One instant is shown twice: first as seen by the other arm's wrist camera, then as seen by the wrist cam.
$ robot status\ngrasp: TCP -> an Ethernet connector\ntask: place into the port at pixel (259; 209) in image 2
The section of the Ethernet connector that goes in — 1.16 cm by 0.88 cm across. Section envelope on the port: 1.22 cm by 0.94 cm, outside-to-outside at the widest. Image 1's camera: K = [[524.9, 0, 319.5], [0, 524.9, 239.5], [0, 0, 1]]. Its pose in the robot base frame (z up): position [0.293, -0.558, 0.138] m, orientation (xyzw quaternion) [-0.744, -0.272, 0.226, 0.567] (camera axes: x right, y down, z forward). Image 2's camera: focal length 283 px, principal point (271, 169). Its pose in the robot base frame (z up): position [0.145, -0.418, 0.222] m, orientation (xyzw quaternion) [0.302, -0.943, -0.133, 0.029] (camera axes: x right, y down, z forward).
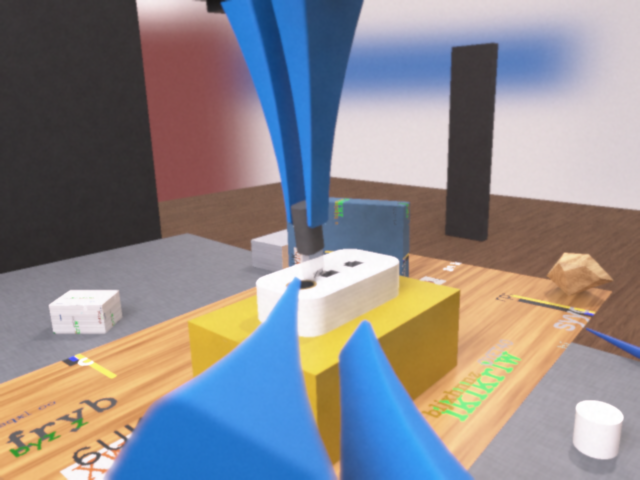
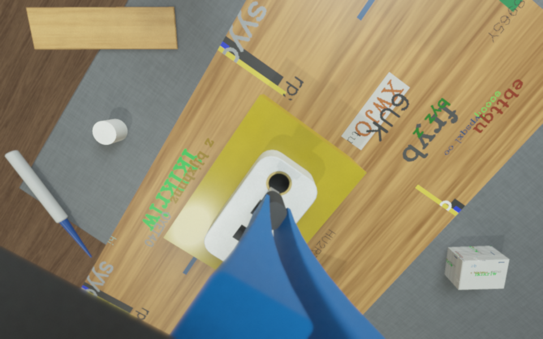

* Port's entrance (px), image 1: (329, 273)
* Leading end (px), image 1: (314, 275)
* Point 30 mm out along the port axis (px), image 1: (327, 221)
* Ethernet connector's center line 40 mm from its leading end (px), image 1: (305, 205)
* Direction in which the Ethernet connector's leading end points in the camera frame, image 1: [0.11, 0.93, 0.35]
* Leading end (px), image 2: (269, 196)
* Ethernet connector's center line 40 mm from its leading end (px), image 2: (273, 215)
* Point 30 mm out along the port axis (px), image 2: (256, 230)
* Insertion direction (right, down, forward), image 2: [0.03, -0.27, 0.96]
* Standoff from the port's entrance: 2.3 mm
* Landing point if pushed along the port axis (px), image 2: (270, 195)
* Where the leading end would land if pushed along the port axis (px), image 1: (314, 279)

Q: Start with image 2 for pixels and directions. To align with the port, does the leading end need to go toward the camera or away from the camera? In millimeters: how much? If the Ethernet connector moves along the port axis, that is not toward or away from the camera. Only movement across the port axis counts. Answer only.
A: Away, 10.9 mm

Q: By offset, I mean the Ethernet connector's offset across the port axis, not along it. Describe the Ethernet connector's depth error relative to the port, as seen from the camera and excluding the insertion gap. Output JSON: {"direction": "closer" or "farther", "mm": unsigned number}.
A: {"direction": "closer", "mm": 10.9}

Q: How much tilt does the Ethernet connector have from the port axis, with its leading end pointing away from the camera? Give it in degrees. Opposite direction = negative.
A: +6.9
